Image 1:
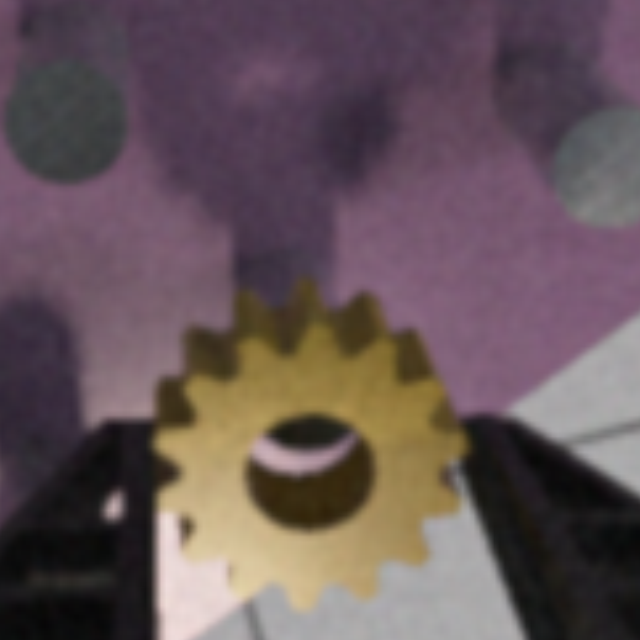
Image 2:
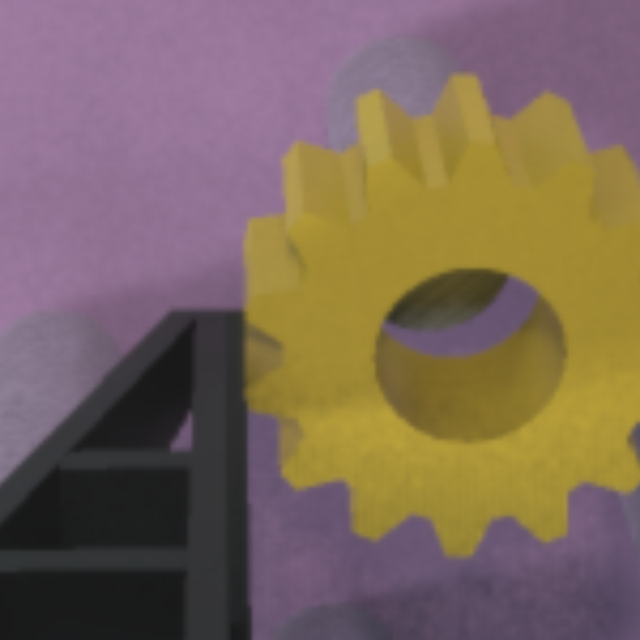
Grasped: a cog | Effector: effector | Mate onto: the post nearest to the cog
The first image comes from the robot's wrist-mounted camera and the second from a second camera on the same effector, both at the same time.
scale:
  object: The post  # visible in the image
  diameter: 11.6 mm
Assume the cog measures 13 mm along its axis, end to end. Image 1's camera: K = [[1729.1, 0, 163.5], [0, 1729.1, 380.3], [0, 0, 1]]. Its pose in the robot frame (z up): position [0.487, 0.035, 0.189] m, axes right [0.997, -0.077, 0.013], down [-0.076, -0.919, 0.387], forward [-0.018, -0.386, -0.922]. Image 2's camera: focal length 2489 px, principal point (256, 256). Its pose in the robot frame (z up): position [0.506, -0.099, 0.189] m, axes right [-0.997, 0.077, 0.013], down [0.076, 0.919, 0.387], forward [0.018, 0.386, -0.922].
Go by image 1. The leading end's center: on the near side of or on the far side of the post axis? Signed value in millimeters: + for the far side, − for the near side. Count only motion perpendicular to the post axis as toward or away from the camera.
-0.3

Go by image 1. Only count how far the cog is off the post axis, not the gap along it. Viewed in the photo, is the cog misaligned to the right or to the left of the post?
Left

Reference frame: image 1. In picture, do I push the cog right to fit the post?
Yes

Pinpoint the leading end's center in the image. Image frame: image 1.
(298, 416)

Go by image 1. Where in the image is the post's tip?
(308, 400)

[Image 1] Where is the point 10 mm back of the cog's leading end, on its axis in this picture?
(307, 461)

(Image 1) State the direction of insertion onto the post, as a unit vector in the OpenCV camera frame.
[-0.01, -0.39, 0.92]

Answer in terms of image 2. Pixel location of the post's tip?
(428, 252)

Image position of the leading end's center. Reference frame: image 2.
(452, 275)

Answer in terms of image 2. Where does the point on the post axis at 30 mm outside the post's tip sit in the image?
(469, 458)

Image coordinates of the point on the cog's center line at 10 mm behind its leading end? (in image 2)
(466, 339)

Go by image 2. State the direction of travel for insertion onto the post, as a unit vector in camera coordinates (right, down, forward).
[-0.01, -0.39, 0.92]

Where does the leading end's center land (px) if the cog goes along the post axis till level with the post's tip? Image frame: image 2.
(447, 252)

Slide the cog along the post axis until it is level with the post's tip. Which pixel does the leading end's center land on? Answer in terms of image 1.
(295, 400)
